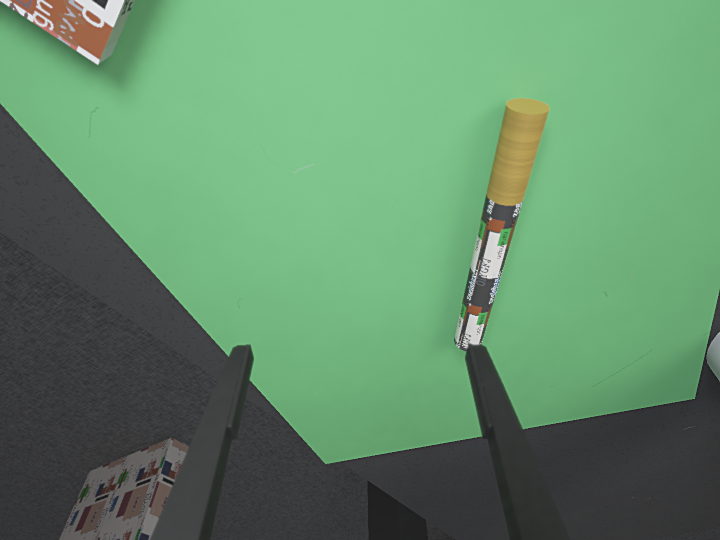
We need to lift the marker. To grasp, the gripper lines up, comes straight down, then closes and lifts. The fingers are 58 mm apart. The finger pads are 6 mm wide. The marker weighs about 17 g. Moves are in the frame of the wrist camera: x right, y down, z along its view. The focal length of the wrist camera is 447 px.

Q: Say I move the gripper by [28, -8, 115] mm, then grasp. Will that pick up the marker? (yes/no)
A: no

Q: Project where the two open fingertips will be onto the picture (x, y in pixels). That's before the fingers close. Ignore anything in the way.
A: [357, 297] and [467, 297]

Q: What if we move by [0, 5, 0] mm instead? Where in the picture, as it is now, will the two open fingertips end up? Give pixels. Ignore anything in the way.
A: [252, 371] and [466, 370]

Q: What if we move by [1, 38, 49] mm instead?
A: [286, 426] and [438, 426]
